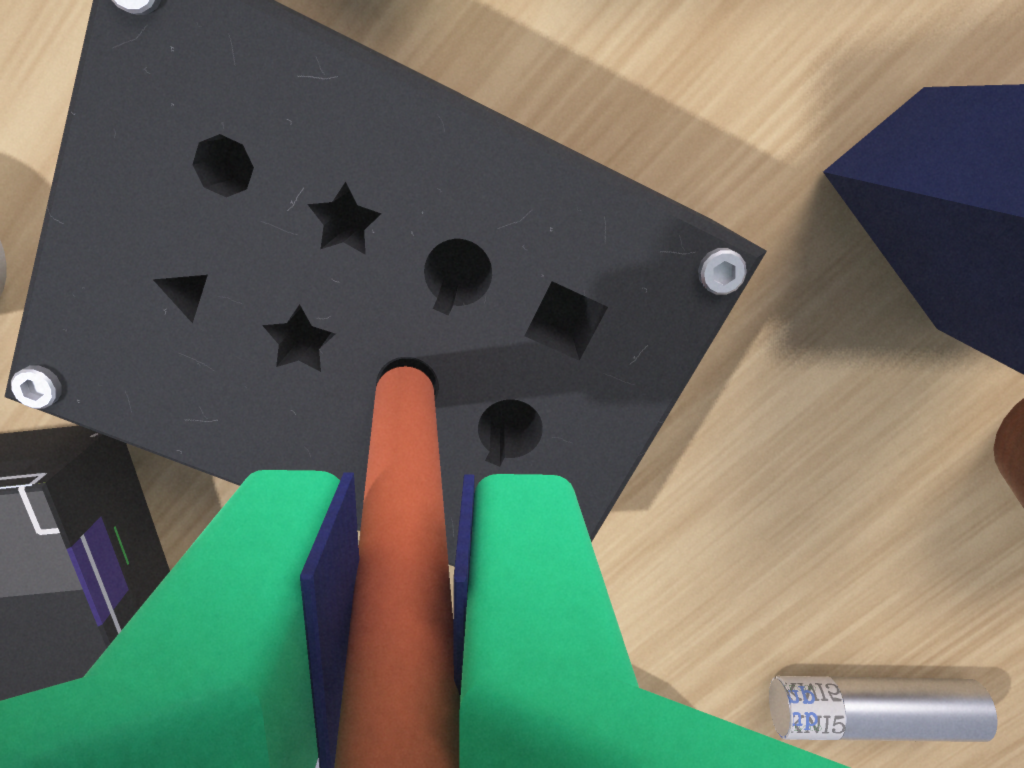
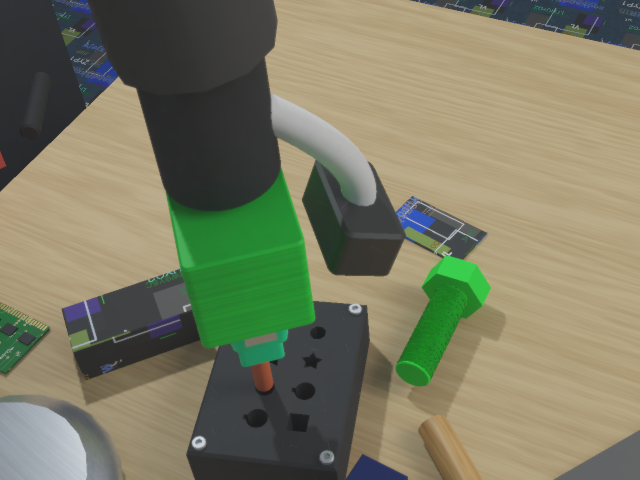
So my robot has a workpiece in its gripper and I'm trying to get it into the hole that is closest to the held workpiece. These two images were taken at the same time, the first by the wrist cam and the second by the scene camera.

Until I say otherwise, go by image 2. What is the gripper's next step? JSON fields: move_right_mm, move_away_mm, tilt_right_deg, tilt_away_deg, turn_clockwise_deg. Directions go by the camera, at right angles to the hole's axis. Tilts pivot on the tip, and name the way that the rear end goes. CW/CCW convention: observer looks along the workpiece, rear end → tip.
{"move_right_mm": -0.1, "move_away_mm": 0.0, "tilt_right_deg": 0, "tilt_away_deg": 7, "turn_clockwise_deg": 0}
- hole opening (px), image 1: [407, 386]
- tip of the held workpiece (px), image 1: [404, 393]
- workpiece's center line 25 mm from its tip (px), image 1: [404, 471]
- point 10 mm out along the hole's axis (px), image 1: [399, 411]
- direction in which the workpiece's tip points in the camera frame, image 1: [-0.13, -0.38, 0.92]
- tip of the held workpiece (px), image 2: [264, 383]
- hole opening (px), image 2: [264, 387]
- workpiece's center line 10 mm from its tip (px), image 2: [262, 373]
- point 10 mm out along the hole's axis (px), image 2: [262, 375]
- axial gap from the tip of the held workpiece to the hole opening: 3.3 mm
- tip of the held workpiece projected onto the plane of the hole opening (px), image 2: [265, 387]
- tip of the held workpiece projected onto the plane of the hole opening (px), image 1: [407, 385]
